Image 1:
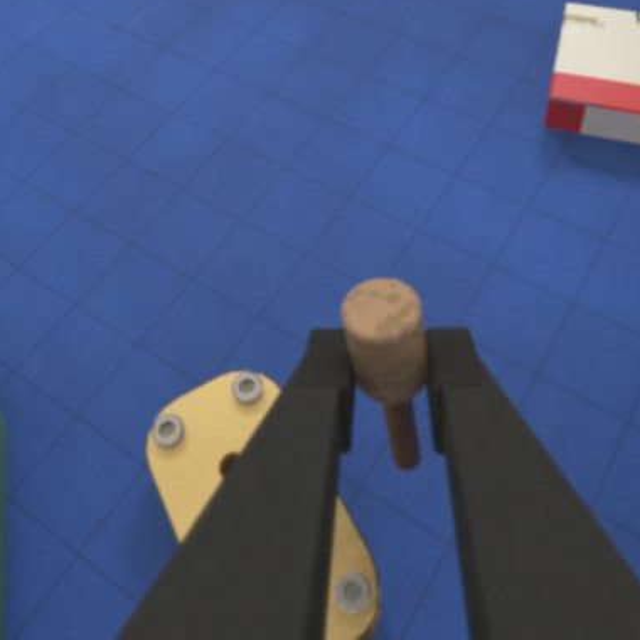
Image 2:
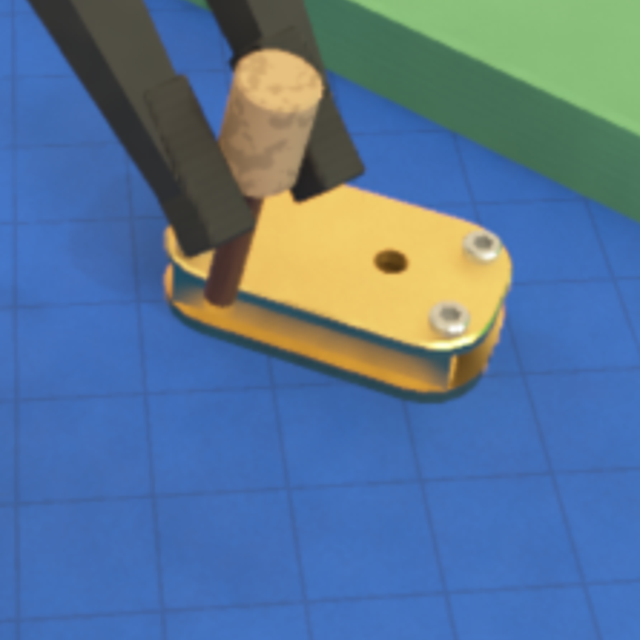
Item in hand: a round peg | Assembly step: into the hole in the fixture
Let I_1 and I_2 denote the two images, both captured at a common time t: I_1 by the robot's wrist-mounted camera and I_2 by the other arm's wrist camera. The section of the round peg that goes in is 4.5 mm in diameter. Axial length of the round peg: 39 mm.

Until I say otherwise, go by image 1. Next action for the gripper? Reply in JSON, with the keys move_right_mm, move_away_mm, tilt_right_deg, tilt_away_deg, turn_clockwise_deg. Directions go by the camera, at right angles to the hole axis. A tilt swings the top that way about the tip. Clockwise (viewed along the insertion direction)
{"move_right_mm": -28.1, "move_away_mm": 9.1, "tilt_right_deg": 3, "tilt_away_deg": -9, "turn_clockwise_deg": 0}
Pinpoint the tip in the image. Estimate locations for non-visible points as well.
(407, 459)
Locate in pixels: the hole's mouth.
(233, 466)
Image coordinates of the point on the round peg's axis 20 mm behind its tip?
(394, 389)
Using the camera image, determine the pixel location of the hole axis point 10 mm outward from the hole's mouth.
(223, 444)
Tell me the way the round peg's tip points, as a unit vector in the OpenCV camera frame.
[0.16, 0.75, 0.64]
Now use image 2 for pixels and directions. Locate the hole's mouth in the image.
(391, 261)
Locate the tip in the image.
(219, 297)
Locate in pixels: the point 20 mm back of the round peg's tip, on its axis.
(248, 191)
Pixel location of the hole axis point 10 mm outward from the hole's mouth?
(397, 209)
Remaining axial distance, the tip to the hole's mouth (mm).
8.8 mm
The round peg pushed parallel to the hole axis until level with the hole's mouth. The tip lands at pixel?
(217, 343)
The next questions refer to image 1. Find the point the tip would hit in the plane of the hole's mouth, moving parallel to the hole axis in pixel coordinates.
(407, 478)
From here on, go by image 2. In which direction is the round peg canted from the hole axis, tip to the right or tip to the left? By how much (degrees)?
left, 9.1 degrees
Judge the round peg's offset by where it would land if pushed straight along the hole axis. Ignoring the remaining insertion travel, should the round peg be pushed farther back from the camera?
Yes.
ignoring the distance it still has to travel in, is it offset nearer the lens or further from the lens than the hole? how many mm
nearer the lens, 18.6 mm
